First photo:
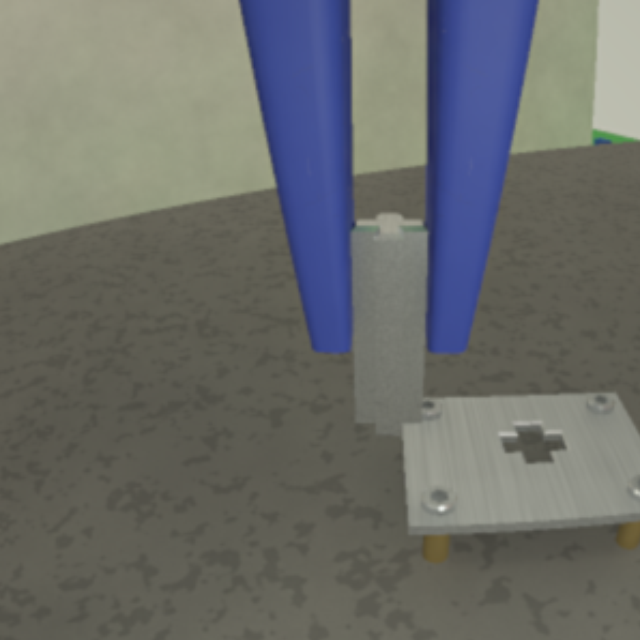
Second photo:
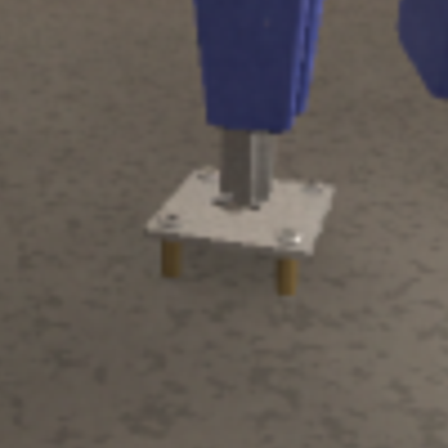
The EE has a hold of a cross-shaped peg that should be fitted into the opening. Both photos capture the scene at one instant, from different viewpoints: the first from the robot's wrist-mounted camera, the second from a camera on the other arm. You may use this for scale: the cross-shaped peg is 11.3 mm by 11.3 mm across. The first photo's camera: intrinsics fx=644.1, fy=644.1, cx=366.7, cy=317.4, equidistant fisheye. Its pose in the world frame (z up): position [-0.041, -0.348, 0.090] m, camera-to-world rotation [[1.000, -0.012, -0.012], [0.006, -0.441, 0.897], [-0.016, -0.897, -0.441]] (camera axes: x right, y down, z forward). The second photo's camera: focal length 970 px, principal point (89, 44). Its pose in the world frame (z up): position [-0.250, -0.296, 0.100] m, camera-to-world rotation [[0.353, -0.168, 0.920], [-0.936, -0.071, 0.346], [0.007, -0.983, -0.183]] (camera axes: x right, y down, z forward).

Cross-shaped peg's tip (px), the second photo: (246, 197)
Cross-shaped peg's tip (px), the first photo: (388, 419)
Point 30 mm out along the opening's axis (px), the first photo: (552, 305)
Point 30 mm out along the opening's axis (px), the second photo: (239, 91)
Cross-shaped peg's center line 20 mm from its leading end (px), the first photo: (389, 316)
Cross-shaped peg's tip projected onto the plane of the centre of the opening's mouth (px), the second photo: (244, 248)
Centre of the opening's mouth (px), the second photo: (235, 203)
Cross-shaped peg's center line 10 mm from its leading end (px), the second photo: (247, 155)
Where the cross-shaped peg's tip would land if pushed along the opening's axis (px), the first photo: (388, 473)
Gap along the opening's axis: 12.3 mm
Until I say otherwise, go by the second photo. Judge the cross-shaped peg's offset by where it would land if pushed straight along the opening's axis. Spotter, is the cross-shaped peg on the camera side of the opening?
Yes
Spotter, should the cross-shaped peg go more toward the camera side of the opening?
No
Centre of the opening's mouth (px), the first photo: (534, 441)
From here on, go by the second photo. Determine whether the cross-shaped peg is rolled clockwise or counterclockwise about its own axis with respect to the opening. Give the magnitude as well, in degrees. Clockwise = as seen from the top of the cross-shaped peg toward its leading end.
2 deg clockwise
